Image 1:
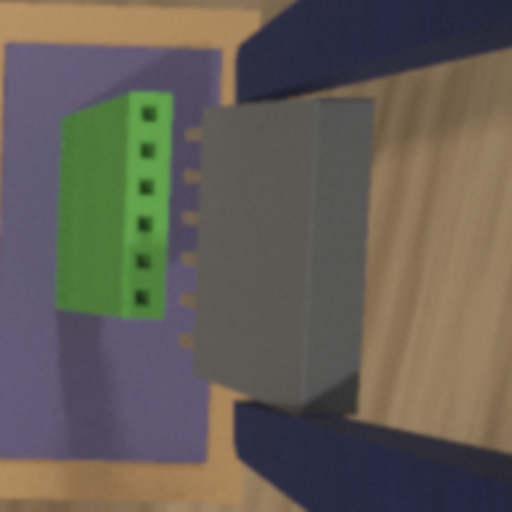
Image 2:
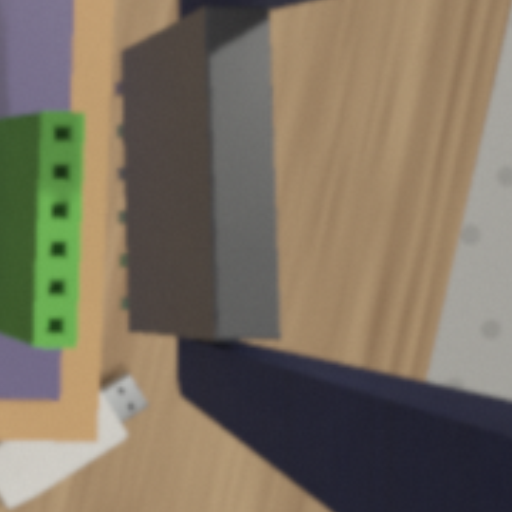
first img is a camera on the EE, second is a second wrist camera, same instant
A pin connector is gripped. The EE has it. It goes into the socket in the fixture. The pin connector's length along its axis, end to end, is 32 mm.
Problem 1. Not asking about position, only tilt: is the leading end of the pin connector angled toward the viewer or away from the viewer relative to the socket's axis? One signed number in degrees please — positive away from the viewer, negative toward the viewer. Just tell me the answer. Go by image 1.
-3

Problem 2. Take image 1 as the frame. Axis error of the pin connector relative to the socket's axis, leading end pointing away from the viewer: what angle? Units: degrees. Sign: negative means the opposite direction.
-3

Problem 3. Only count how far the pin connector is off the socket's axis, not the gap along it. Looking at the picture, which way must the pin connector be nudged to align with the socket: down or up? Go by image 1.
Up

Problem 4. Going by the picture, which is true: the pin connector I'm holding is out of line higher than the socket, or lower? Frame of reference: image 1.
lower

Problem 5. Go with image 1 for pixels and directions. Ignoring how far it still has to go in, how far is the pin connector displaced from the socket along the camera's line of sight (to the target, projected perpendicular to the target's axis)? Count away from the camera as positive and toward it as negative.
-1.8 mm

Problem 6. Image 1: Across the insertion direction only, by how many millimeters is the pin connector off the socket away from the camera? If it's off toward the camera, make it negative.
-1.8 mm
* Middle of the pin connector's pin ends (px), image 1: (188, 237)
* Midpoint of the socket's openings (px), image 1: (147, 205)
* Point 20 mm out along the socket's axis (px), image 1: (208, 199)
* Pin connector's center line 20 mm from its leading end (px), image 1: (273, 249)
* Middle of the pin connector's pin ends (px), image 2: (124, 196)
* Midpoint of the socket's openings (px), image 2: (59, 229)
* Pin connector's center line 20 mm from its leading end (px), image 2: (191, 182)
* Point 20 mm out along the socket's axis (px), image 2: (120, 236)
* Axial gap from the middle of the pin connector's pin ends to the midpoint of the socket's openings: 17.6 mm
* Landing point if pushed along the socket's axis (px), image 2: (70, 194)
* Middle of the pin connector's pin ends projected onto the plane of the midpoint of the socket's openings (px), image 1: (136, 239)
